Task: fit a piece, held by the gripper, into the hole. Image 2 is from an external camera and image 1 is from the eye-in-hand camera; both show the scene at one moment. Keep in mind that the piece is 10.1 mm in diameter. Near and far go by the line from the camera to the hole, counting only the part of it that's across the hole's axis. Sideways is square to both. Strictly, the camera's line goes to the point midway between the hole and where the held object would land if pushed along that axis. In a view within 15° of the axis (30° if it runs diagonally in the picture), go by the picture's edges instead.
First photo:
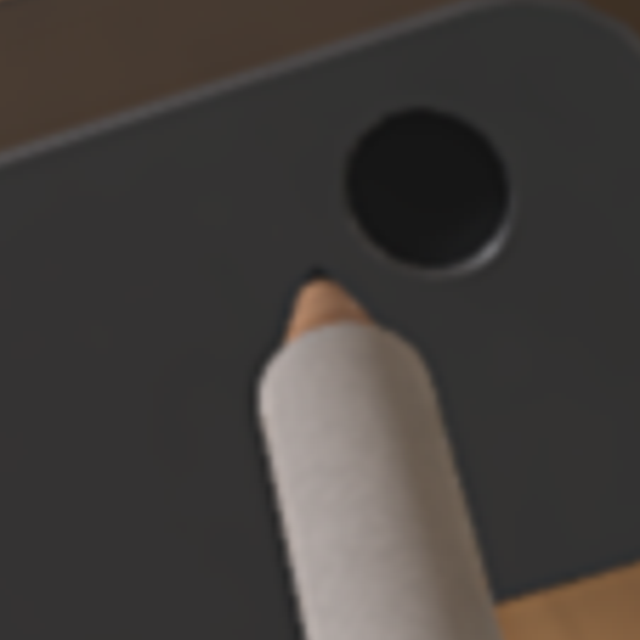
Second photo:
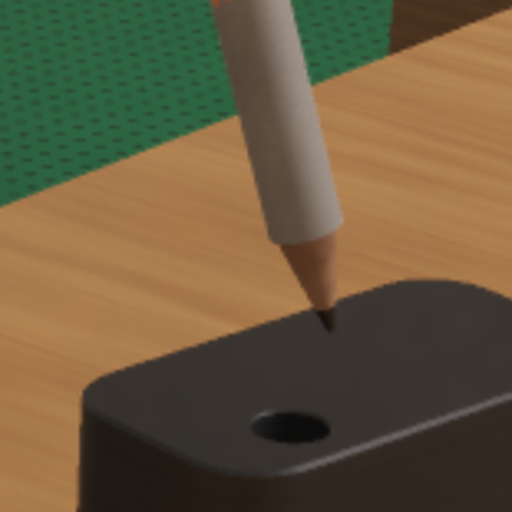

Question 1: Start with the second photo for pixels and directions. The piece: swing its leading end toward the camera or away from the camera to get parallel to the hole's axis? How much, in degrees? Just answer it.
2 degrees away

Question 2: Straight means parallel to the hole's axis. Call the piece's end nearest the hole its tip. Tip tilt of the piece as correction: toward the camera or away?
As correction, the tip should be tilted 2° away from the camera.

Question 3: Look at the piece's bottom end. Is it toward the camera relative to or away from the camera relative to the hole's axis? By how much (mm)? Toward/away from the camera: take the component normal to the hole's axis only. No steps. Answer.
3.3 mm away

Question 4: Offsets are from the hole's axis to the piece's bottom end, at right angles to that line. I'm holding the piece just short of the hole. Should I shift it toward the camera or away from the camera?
I should shift it toward the camera.

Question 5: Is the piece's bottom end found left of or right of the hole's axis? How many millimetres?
4.5 mm right

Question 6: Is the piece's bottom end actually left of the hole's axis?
No

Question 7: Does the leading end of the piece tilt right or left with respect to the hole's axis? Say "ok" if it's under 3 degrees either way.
Right
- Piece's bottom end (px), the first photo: [316, 273]
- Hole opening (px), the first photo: [427, 193]
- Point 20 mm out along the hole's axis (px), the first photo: [389, 301]
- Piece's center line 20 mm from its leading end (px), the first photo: [357, 445]
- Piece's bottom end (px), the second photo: [331, 331]
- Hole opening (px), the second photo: [290, 426]
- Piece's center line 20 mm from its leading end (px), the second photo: [297, 194]
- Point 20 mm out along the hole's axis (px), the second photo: [300, 290]
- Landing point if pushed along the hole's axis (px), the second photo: [324, 418]
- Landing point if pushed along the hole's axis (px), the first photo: [344, 205]

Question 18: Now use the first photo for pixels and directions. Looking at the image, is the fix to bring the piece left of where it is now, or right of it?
The fix is to bring it right.

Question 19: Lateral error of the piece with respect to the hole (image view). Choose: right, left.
Left
